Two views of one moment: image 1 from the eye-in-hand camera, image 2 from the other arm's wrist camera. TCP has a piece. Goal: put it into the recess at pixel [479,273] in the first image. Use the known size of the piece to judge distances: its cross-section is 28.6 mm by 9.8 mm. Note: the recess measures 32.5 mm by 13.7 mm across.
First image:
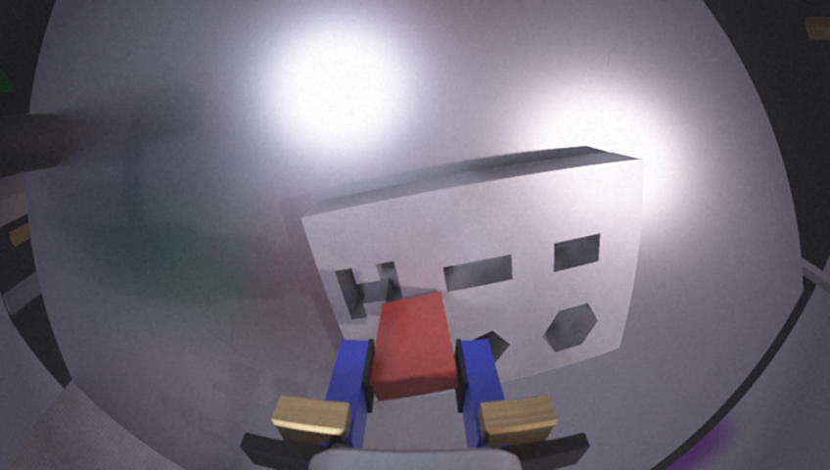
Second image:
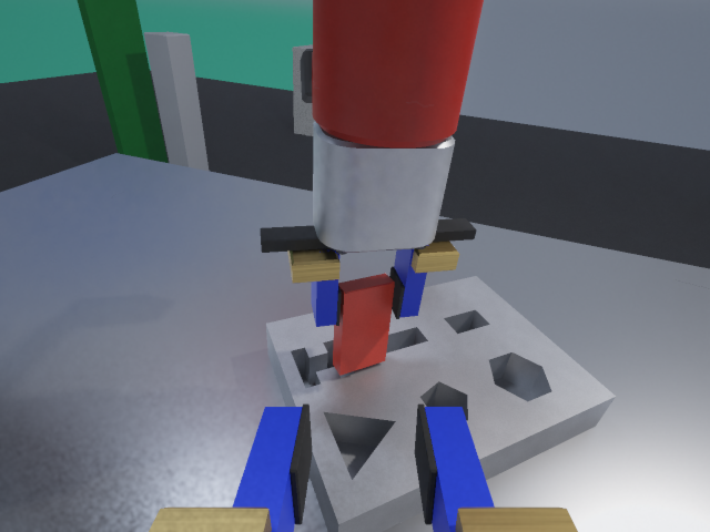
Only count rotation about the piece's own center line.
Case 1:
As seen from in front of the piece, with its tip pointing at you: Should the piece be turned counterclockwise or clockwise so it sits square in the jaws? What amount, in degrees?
Counterclockwise, 13 degrees
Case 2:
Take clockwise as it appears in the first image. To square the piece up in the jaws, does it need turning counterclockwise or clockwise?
Clockwise
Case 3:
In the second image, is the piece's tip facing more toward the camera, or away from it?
Away
